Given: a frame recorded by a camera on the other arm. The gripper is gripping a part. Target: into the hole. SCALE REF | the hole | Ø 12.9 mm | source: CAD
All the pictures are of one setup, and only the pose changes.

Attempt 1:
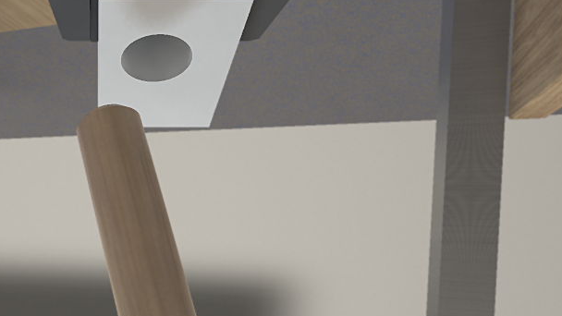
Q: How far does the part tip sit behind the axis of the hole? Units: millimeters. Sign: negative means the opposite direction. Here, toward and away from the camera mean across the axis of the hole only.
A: 0.5
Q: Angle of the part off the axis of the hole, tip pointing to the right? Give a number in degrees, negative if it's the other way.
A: -12
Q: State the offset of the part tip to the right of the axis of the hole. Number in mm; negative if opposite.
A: -9.2
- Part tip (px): (106, 118)
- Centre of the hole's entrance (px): (156, 59)

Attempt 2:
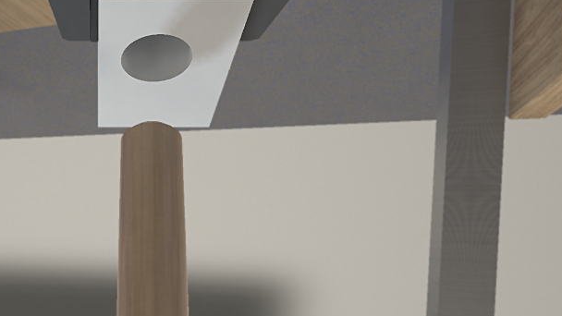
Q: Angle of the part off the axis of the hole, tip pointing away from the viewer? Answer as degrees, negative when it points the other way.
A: 6
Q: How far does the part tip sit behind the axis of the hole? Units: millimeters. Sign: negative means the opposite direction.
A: 8.9
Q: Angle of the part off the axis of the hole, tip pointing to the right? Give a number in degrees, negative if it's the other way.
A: 2
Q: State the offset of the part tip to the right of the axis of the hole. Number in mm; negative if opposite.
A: -1.6
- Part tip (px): (151, 134)
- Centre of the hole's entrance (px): (156, 59)

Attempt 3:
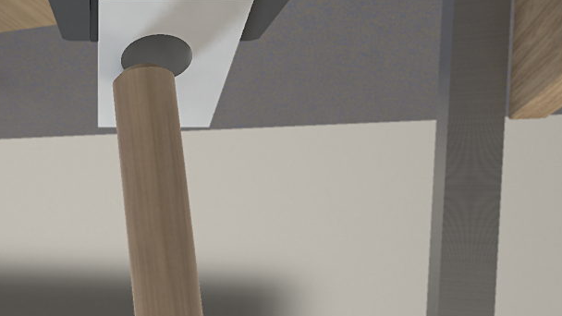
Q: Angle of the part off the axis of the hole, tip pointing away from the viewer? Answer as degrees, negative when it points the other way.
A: -11
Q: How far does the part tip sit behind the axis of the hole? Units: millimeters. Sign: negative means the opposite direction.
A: 2.7
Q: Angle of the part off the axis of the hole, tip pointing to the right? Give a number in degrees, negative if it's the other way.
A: -4
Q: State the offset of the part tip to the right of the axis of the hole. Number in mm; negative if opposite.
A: -2.7
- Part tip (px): (142, 74)
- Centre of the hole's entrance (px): (156, 59)

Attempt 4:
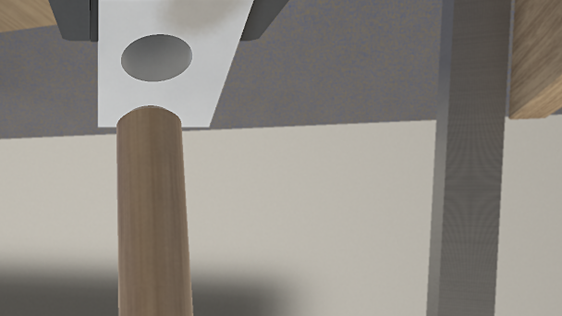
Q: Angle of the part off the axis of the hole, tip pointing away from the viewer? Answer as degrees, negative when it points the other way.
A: 0
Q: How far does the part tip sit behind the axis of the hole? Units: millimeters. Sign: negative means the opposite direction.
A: 2.4
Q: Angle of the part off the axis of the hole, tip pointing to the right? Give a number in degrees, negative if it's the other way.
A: 0
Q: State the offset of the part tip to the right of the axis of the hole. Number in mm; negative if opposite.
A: -1.9
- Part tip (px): (148, 119)
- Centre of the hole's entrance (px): (156, 59)

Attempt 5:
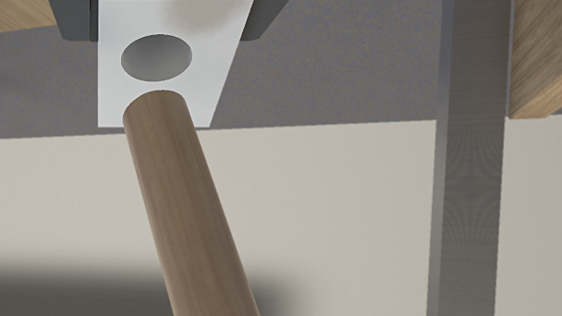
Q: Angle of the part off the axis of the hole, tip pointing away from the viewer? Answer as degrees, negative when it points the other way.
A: 7
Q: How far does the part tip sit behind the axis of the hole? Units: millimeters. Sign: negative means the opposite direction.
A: 1.1
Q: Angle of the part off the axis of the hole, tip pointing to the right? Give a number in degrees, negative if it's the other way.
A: -11
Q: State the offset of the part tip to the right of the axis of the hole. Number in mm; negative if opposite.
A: -1.1
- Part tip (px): (152, 107)
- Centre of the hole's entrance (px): (156, 59)

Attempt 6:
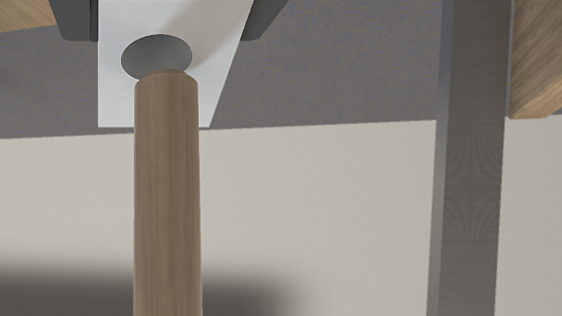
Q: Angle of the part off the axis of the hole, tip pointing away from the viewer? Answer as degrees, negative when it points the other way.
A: -10
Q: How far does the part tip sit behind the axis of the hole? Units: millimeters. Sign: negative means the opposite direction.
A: 2.1
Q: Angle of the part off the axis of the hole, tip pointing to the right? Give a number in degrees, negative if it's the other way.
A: 2
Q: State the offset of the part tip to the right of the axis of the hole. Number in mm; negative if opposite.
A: 1.5
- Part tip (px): (165, 79)
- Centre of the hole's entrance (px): (156, 59)

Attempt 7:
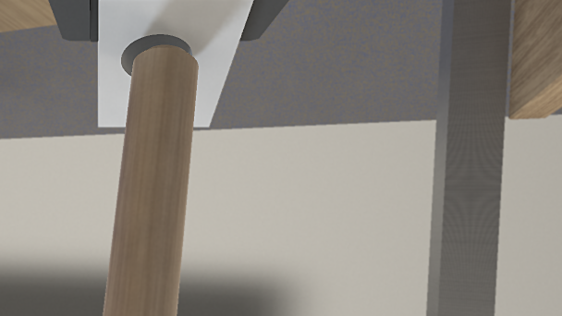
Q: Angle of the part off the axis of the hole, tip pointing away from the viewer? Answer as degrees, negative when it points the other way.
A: -6
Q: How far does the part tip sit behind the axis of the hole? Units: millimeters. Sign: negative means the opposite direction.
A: -1.6
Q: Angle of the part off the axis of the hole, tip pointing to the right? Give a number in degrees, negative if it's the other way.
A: 8
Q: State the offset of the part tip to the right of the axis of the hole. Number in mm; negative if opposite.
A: 1.8
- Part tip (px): (166, 58)
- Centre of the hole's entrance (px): (156, 59)
